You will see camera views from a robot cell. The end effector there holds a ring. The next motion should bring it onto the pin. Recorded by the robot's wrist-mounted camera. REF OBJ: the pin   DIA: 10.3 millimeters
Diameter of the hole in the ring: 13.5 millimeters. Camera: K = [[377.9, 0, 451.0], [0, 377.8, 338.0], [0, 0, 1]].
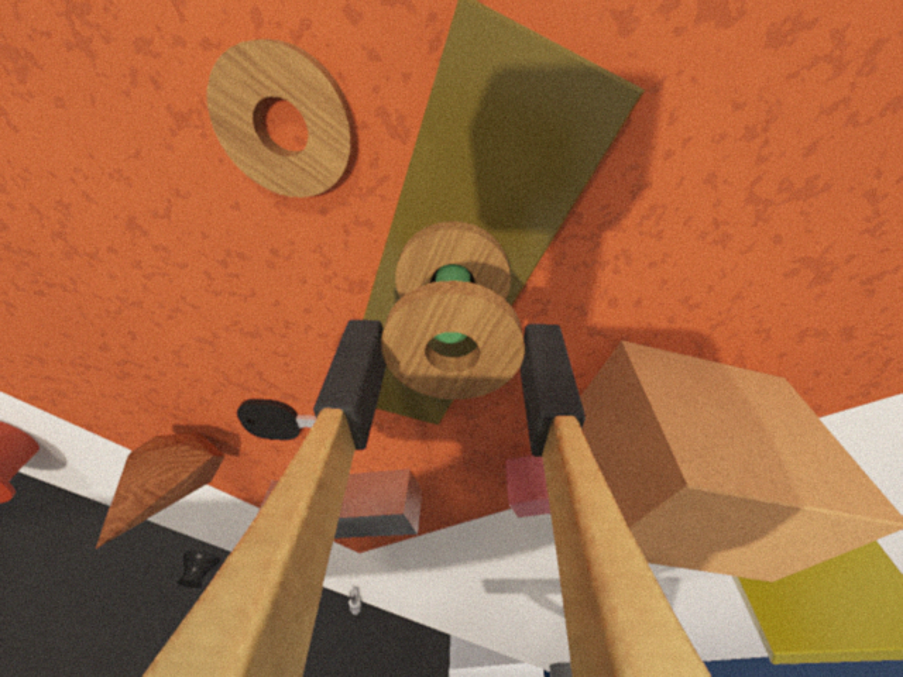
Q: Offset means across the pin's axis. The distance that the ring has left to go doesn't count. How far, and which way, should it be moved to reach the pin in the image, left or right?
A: 1.1 mm left
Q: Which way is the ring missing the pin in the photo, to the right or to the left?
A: It's missing it to the right.
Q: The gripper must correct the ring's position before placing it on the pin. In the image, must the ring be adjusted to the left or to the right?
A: To the left
